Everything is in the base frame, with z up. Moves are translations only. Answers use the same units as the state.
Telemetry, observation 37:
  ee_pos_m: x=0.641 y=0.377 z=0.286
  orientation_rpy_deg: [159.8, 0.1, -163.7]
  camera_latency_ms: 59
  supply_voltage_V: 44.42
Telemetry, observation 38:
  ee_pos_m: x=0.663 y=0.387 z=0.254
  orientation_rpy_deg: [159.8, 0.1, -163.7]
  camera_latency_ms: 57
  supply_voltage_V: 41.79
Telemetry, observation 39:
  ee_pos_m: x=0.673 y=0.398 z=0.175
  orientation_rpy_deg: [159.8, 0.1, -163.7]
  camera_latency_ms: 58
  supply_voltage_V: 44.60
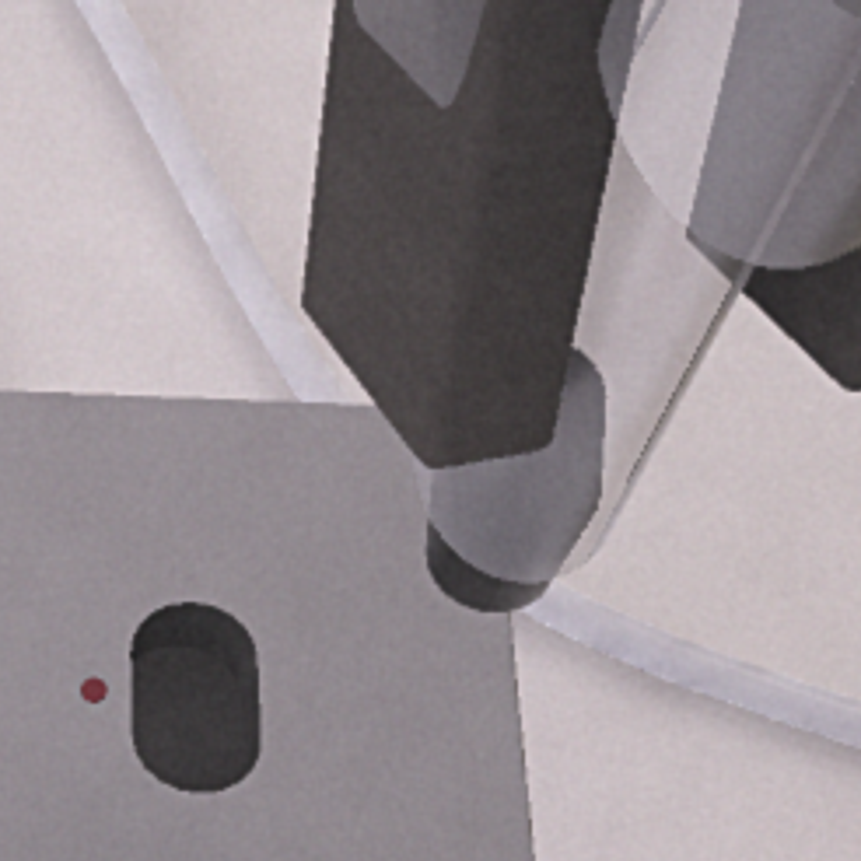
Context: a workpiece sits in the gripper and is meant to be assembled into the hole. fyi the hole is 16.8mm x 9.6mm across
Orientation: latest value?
[159.8, 0.1, -163.7]
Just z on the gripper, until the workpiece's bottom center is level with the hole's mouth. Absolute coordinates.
x=0.673 y=0.398 z=0.153
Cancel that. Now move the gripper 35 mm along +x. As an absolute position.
x=0.708 y=0.398 z=0.175
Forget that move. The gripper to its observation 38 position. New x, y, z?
x=0.663 y=0.387 z=0.254
